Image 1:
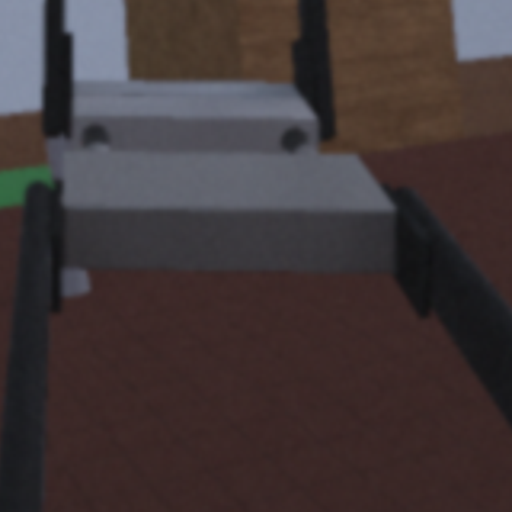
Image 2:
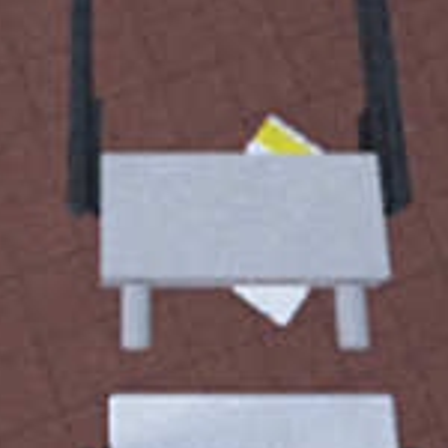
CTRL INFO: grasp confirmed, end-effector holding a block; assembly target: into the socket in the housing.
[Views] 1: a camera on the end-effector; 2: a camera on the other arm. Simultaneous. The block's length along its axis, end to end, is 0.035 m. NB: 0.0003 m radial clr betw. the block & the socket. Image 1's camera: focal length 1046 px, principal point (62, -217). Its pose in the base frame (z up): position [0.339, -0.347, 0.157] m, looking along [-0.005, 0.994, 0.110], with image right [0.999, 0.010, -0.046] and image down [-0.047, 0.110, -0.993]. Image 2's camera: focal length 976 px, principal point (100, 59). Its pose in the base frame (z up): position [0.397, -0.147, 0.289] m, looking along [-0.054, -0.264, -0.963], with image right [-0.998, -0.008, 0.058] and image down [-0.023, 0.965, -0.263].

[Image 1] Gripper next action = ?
It's lined up and straight, so guide it straight in.
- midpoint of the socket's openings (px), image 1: (195, 140)
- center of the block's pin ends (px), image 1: (200, 156)
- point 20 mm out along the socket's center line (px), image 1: (209, 180)
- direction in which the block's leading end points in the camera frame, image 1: [0.00, -0.02, 1.00]
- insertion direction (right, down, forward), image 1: [0.00, -0.02, 1.00]
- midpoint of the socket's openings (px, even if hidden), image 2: (248, 398)
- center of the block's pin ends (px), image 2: (245, 348)
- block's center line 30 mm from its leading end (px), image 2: (236, 185)
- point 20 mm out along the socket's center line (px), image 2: (241, 282)
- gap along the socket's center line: 8.4 mm
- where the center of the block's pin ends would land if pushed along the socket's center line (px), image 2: (248, 398)
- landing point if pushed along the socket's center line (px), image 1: (195, 140)
